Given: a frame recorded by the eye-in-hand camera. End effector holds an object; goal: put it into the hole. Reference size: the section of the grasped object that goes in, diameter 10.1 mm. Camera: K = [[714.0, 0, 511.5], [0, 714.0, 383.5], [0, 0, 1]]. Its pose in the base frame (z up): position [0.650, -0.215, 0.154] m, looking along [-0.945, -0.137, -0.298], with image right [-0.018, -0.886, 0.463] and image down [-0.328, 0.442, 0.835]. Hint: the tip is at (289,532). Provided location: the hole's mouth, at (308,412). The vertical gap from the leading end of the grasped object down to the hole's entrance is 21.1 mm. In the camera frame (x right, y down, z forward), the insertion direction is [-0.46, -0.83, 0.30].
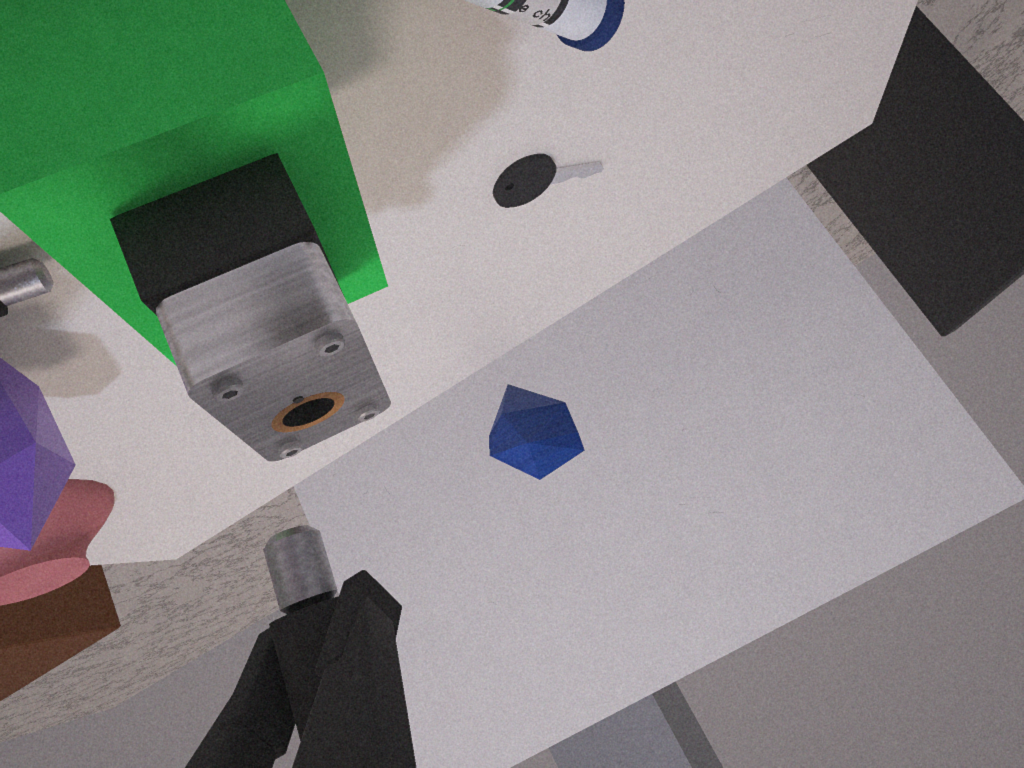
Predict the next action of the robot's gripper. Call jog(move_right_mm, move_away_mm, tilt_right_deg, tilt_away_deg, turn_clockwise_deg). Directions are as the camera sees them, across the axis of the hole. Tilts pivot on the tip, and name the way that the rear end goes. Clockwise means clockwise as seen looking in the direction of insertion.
jog(11.6, 2.3, 6, -4, 0)
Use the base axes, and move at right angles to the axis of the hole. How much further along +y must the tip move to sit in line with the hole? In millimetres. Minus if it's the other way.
-11
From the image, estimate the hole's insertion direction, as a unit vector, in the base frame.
[0.00, 0.00, -1.00]
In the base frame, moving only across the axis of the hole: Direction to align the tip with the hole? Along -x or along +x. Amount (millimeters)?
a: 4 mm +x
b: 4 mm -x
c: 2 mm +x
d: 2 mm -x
b
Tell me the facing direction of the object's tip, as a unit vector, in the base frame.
[0.04, -0.12, -0.99]
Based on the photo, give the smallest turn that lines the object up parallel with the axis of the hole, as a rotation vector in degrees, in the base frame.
[7, 2, 0]
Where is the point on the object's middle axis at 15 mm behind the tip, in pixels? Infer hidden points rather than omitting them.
(313,614)
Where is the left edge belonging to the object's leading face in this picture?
(269,539)
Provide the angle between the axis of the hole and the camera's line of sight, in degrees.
68°
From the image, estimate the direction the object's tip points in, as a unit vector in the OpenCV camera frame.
[-0.36, -0.89, 0.27]
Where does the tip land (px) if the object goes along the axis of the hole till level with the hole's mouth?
(248,431)
